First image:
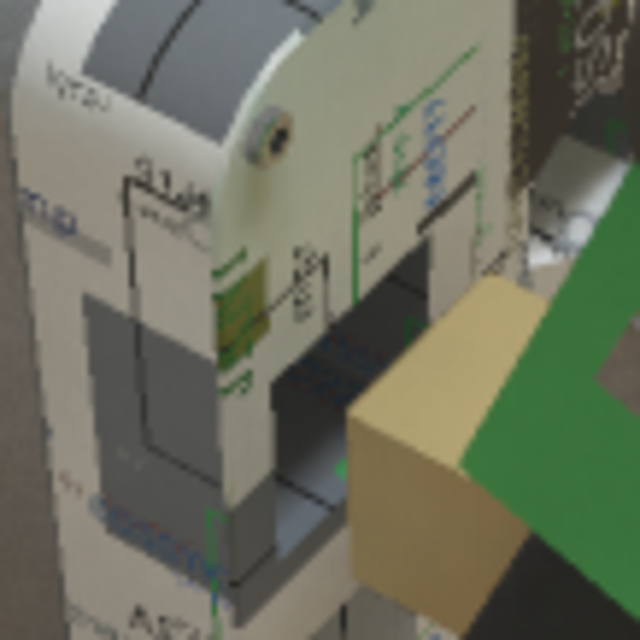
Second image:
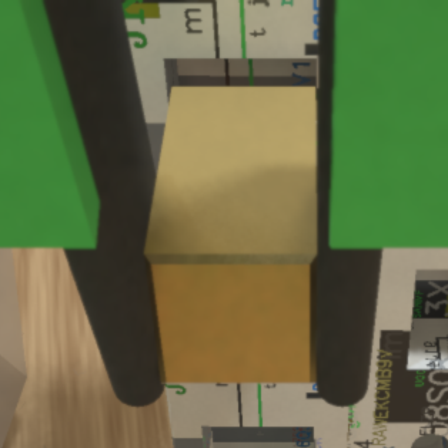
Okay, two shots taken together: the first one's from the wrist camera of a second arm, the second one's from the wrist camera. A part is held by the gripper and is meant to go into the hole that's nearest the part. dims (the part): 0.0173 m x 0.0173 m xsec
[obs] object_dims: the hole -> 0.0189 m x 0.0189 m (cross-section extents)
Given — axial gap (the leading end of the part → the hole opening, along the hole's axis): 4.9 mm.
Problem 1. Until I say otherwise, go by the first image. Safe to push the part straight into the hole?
Yes. It's lined up and straight, so guide it straight in.
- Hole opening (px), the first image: (353, 399)
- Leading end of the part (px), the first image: (411, 421)
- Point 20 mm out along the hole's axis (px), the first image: (575, 518)
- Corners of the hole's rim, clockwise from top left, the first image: (270, 383), (430, 231), (429, 413), (278, 562)
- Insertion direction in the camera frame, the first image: [-0.78, -0.48, 0.39]
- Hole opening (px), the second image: (243, 128)
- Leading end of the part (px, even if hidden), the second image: (246, 148)
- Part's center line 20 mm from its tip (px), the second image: (240, 240)
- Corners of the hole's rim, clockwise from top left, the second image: (163, 58), (316, 58), (316, 192), (176, 192)
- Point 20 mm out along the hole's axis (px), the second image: (235, 216)
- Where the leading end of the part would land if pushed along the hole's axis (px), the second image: (248, 128)
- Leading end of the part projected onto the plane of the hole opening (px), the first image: (358, 393)
